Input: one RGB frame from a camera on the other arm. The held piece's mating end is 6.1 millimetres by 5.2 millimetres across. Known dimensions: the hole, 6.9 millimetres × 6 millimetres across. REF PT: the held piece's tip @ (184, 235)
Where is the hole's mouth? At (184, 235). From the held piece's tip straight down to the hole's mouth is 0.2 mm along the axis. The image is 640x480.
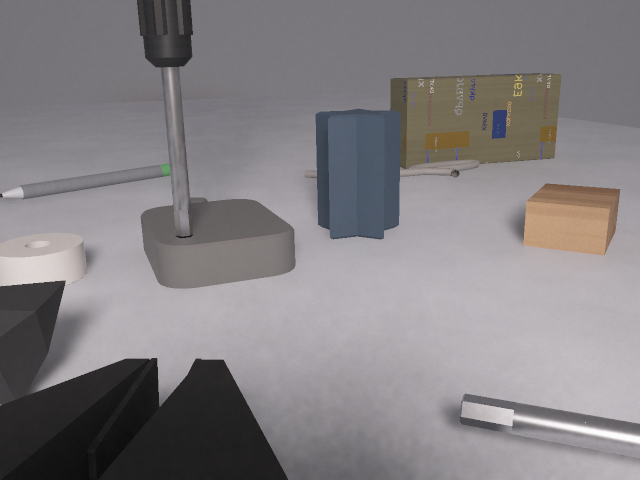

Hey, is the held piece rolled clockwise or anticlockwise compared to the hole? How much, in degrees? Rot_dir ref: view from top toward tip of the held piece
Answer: Can't tell exactly from this view: somewhere between 6° clockwise and 22° anticlockwise. I'd look again from closer, or from another side.
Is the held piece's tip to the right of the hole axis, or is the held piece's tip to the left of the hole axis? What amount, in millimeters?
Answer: 0.0 mm
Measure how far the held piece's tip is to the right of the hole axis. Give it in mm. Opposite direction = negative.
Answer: 0.0
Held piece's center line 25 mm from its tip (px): (178, 166)
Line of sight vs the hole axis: 75°
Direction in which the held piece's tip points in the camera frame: [0.02, 0.96, 0.29]
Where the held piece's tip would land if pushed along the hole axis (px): (184, 235)
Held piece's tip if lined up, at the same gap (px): (184, 235)
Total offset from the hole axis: 0.0 mm
